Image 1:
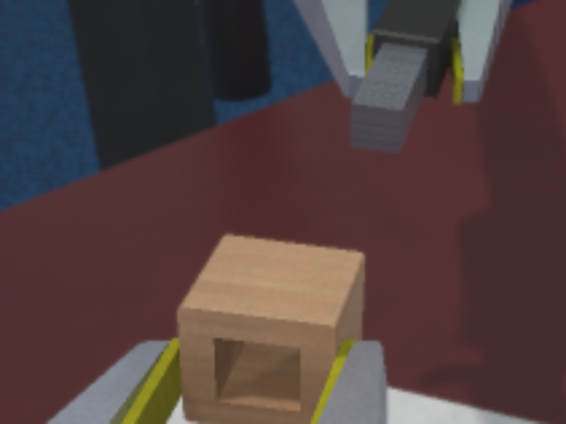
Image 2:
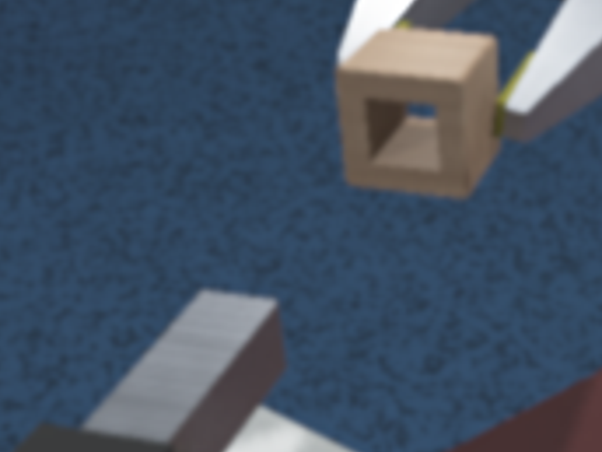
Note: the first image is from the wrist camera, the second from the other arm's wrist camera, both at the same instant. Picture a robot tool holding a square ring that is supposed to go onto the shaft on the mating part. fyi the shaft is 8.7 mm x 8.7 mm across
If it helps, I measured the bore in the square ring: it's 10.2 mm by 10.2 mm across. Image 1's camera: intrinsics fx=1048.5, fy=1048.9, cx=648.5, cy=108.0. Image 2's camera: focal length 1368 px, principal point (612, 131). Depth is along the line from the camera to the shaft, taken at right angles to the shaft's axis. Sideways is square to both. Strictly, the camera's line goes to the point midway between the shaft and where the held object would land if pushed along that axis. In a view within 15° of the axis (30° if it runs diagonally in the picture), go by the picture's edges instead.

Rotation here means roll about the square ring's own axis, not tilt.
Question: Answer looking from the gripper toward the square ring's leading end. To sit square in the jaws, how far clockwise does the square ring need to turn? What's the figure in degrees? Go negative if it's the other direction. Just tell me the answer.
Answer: -9

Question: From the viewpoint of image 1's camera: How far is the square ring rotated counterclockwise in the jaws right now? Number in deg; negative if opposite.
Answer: -9

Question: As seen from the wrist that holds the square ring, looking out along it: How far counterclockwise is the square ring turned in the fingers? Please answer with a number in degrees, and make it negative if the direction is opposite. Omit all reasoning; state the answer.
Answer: -9
